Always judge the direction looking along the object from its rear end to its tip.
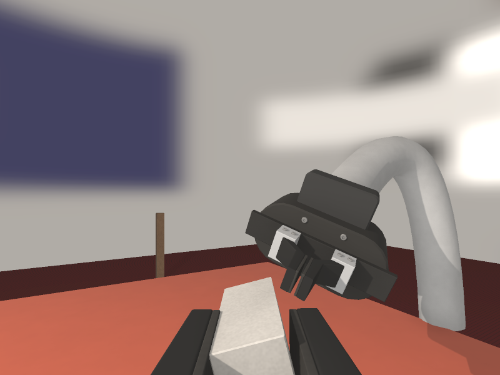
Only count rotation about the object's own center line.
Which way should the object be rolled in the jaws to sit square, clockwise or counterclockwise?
clockwise

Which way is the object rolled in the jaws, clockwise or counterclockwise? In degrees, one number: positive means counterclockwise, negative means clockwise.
14
